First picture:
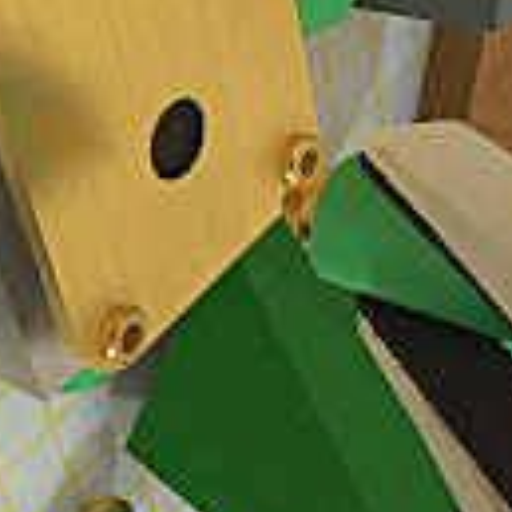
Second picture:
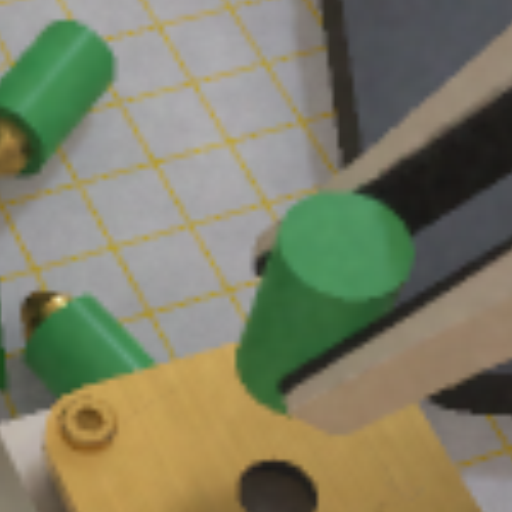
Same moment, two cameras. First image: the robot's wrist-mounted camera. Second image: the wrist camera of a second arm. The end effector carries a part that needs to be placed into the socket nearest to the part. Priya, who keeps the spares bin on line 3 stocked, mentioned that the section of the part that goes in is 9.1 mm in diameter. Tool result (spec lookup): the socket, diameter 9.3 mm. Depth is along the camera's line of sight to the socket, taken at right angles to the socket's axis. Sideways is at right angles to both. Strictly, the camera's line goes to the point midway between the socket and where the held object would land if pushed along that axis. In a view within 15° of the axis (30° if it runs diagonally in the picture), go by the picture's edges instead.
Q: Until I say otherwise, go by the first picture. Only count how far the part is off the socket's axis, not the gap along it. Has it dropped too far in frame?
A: Yes
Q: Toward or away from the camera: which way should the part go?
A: Toward the camera
